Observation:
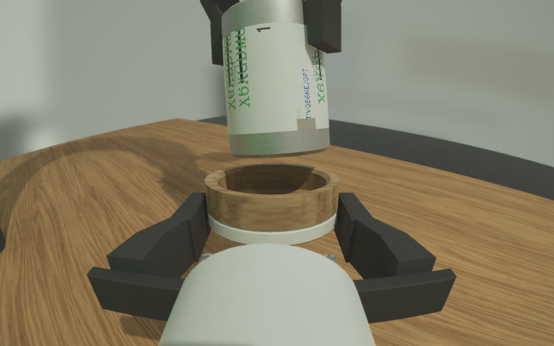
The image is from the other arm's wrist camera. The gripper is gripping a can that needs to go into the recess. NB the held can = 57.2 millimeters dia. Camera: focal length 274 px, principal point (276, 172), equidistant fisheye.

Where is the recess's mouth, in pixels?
(272, 176)

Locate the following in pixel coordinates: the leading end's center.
(280, 151)

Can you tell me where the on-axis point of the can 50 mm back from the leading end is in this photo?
(273, 65)

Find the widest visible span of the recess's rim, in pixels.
110 px

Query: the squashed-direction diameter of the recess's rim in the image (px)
28 px

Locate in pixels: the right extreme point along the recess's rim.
(326, 176)

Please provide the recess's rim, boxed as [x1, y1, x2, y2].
[217, 165, 327, 192]

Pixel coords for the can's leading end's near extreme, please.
(280, 157)

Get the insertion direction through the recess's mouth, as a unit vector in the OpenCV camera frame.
[0.00, 0.97, 0.23]

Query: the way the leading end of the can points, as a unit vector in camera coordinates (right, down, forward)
[0.07, 0.98, 0.18]

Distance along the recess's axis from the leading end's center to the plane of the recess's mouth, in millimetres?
11.3 mm

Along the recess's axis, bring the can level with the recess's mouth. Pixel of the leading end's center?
(280, 170)

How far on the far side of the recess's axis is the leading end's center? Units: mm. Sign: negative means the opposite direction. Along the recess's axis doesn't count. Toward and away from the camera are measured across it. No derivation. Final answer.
13.8

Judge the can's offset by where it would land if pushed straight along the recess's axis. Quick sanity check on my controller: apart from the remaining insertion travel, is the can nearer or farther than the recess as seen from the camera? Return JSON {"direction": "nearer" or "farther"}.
{"direction": "farther"}

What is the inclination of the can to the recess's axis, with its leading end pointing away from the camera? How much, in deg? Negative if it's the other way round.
-3

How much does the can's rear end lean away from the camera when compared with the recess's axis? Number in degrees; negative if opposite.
3

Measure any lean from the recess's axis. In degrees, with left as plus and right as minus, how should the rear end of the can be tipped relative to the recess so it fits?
-4°
